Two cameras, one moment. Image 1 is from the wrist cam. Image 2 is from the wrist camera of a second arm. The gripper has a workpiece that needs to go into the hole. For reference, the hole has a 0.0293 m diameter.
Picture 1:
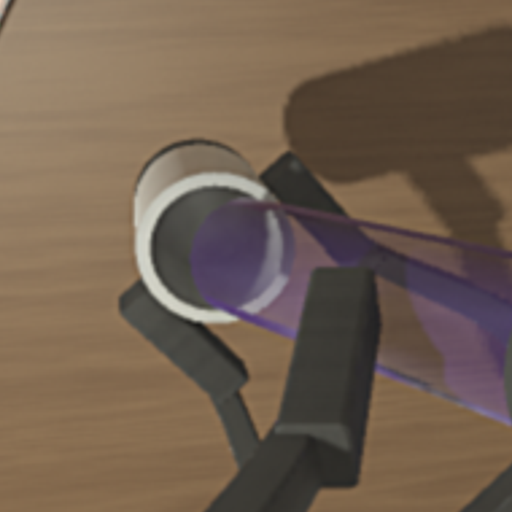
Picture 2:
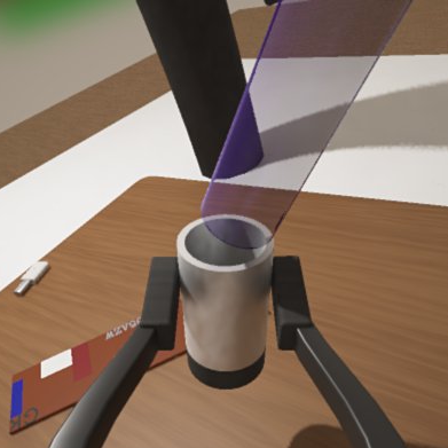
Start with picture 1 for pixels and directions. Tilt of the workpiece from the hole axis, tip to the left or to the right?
left
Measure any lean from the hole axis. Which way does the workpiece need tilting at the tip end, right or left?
Right
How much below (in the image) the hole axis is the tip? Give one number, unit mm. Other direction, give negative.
-0.2
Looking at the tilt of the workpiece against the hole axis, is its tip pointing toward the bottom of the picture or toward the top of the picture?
down
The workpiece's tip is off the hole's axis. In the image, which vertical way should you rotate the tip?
Up
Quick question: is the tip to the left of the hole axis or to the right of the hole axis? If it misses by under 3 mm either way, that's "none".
right
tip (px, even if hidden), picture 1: (245, 256)
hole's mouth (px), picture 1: (217, 249)
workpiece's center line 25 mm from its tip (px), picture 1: (303, 273)
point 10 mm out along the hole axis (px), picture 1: (221, 259)
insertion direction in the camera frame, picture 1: [-0.34, -0.27, 0.90]
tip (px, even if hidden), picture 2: (237, 220)
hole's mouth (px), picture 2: (225, 240)
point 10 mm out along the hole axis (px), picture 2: (225, 216)
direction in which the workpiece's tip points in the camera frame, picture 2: [-0.30, 0.59, 0.75]
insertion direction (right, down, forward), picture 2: [0.01, 0.77, 0.64]
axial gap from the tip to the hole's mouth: 10.3 mm
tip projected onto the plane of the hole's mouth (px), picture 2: (237, 245)
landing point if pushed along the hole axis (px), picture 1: (240, 246)
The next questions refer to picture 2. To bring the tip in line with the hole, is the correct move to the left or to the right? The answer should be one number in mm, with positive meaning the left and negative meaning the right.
+4.2
